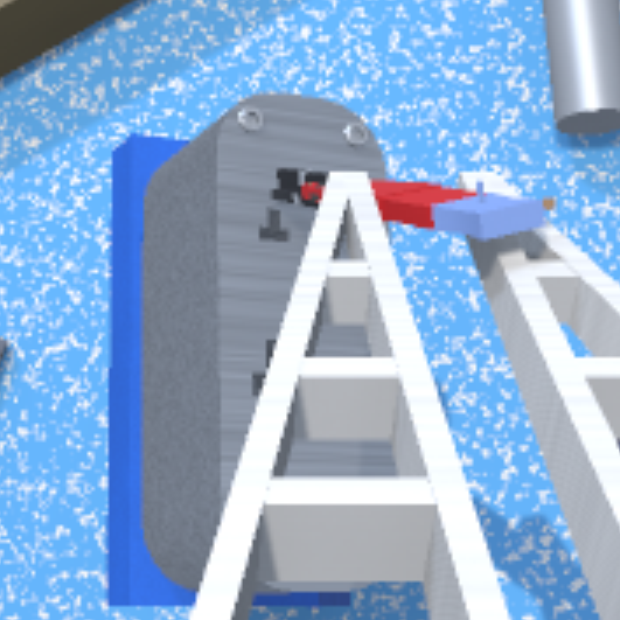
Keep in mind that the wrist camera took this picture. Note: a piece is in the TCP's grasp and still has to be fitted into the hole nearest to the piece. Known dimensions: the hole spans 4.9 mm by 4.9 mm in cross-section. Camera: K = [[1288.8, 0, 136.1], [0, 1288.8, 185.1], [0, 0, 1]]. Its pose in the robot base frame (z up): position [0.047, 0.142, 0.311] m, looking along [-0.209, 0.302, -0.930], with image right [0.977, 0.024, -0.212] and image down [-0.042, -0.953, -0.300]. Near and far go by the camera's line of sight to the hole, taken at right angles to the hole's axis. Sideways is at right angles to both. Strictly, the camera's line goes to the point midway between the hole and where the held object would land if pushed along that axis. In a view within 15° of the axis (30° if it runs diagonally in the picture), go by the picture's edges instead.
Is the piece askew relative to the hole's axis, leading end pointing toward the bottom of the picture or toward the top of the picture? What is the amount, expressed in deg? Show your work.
Leading end at (282, 182)
50 mm back along its center line: (476, 213)
If it were straight, that would be at (481, 56)
The difference has a component of 131.9 px toward the bottom of the picture
At about 8.9 px/mm, that's 131.9 / 8.9 = 14.8 mm
Its tail end leans asin(14.8 / 50) = 17° that way, so its leading end points toward the top of the picture
Final answer: up, 17 degrees
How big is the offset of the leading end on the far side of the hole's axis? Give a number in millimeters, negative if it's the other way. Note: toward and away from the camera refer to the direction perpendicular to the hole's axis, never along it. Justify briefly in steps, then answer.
Leading end at (282, 182), hole at (274, 224)
Gap along the axis ≈ 2.5 mm
Pushed straight in, it lands at (275, 187)
Its miss has a component of 20.6 px further from the camera
Scale that way ≈ 5.73 px/mm
Offset = 20.6 / 5.73 = 3.6 mm
Final answer: 3.6
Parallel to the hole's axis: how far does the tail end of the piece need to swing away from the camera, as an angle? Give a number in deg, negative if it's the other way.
12
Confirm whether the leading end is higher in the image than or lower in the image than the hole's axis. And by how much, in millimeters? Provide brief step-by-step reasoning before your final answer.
Leading end at (282, 182), hole at (274, 224)
Gap along the axis ≈ 2.5 mm
Pushed straight in, it lands at (275, 187)
Its miss has a component of 31.6 px toward the top of the picture
Scale that way ≈ 6.7 px/mm
Offset = 31.6 / 6.7 = 4.7 mm
Final answer: higher, 4.7 mm
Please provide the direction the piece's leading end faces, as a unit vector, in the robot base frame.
[-0.51, 0.35, -0.78]
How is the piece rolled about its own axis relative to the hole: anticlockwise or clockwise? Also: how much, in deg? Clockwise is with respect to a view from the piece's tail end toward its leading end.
Hard to tell from this view: somewhere between 4 degrees clockwise and 29 degrees anticlockwise. I'd look again from closer, or from another side.
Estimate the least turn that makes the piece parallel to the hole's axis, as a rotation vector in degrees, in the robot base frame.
[-18, 0, 11]
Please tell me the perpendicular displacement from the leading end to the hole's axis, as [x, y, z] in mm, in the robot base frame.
[-0.2, -5.9, 0.2]
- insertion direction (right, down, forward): [-0.35, 0.28, 0.89]
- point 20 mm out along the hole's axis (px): (340, 186)
